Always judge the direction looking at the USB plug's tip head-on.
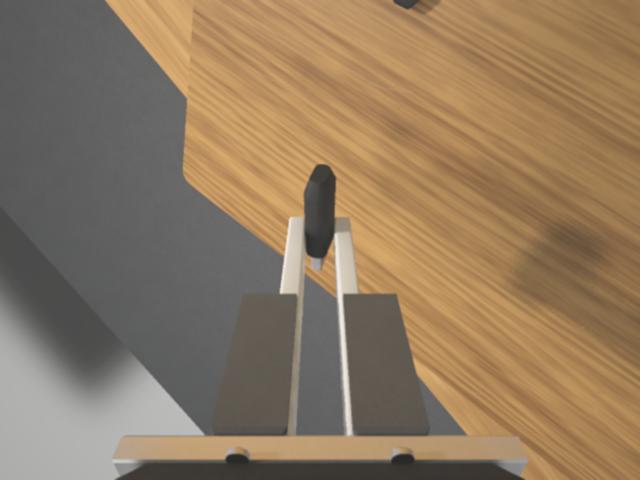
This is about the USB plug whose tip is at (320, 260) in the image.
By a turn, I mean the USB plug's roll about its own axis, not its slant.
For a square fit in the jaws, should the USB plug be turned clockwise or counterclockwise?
clockwise
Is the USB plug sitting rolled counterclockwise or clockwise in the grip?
counterclockwise
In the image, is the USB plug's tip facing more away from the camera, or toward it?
away
